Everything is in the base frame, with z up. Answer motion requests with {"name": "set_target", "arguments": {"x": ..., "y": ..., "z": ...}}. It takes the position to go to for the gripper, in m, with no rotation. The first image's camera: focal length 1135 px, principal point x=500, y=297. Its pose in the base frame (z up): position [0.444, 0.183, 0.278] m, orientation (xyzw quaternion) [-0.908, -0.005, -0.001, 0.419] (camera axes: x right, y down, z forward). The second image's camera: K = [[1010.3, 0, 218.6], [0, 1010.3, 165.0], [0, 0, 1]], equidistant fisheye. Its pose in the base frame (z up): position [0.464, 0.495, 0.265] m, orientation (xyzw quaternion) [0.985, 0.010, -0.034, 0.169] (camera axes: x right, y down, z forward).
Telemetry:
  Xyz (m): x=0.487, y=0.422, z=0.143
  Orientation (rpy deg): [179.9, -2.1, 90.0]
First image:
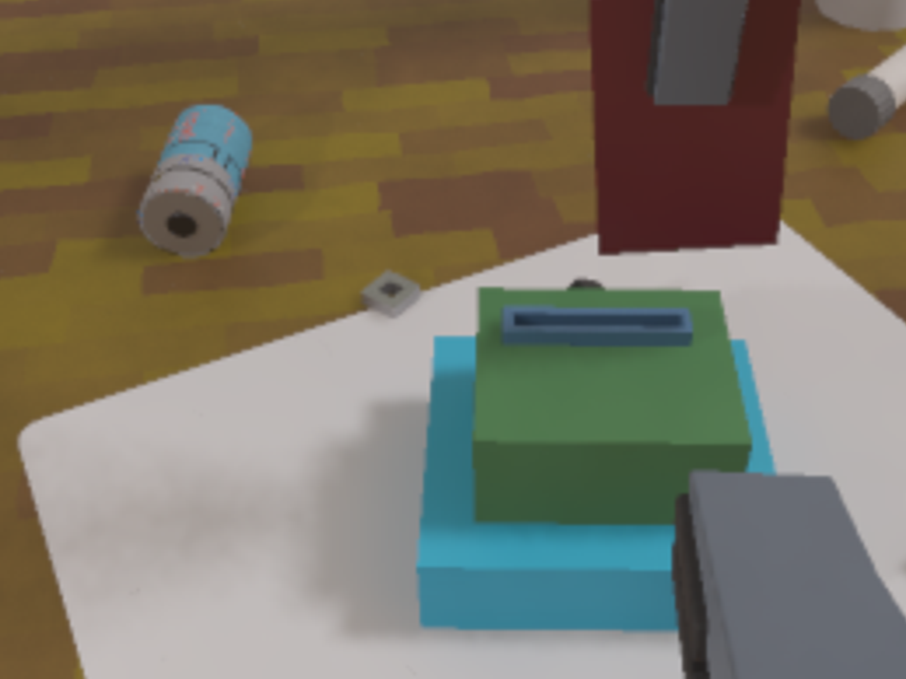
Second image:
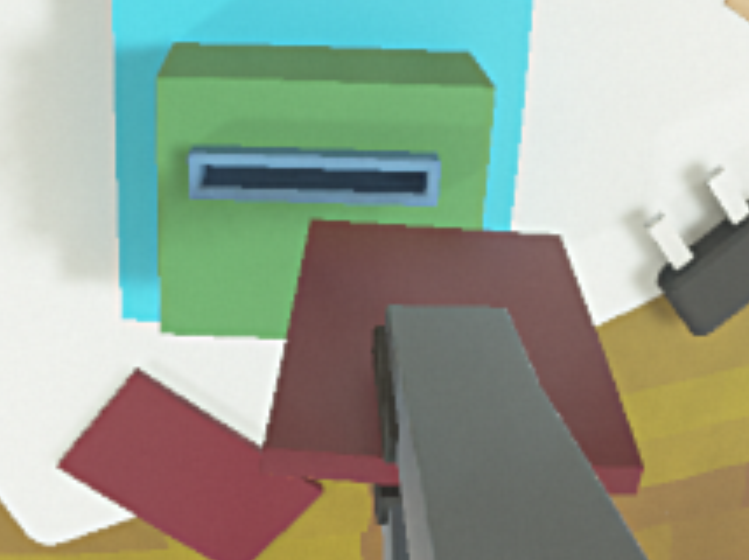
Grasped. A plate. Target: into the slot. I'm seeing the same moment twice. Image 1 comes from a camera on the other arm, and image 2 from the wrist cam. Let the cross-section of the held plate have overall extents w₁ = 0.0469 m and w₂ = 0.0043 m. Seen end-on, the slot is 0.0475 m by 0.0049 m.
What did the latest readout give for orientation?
[179.9, -2.1, 90.0]

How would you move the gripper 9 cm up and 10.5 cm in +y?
{"name": "set_target", "arguments": {"x": 0.487, "y": 0.527, "z": 0.233}}

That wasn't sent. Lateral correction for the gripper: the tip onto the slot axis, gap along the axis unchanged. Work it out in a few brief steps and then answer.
Now at x=0.487, y=0.422, z=0.143
Move by x=-0.022, y=0.001, z=0.000
x: 0.487 - 0.022 = 0.465
y: 0.422 + 0.001 = 0.423
z: 0.143 + 0.000 = 0.143
=> {"name": "set_target", "arguments": {"x": 0.465, "y": 0.423, "z": 0.143}}
